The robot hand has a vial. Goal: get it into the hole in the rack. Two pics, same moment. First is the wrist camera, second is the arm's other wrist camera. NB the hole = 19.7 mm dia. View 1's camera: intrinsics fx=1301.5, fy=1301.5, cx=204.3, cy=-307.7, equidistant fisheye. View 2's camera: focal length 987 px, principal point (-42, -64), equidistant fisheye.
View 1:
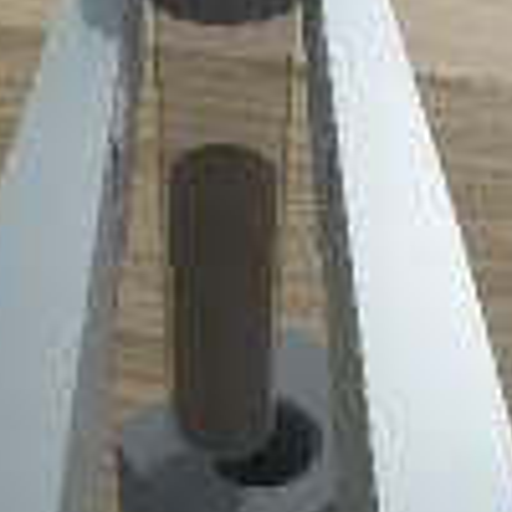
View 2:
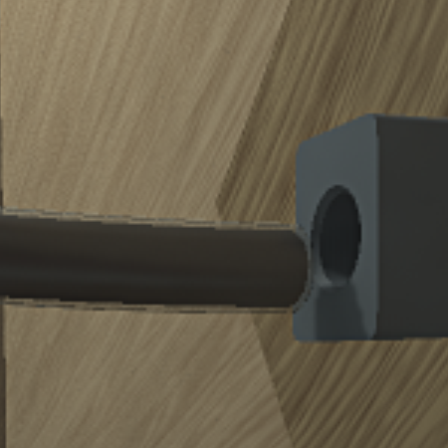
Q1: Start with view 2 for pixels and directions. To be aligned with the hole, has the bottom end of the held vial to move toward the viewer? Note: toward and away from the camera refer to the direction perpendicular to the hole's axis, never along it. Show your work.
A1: View 2: tip at (296, 268), hole at (334, 239)
View 1: tip at (220, 423), hole at (261, 441)
Let g be the gap along the axis, d the offset away from view 2's camera, and s the offset downward in view 2
s ≈ 6.4 mm
In view 2 it looks 7.7 mm out along the axis: 0.88 g + 0.47 d - 0.01 s = 7.7
In view 1 it looks -7.4 mm across the axis (right is positive): -0.59 d - 0.8 s = -7.4
Solving: g = 6.8 mm, d = 3.9 mm
Answer: yes
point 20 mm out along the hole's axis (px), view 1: (264, 378)
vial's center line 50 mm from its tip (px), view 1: (222, 242)
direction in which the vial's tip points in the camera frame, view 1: [0.00, 0.92, 0.39]
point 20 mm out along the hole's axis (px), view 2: (247, 236)
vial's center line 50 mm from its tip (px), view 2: (64, 260)
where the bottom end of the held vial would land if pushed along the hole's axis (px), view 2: (324, 269)
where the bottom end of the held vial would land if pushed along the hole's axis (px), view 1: (220, 443)
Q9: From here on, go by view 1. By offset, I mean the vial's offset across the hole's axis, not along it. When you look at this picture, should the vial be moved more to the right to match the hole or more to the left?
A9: right
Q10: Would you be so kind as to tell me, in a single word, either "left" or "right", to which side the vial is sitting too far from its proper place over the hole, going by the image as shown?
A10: left
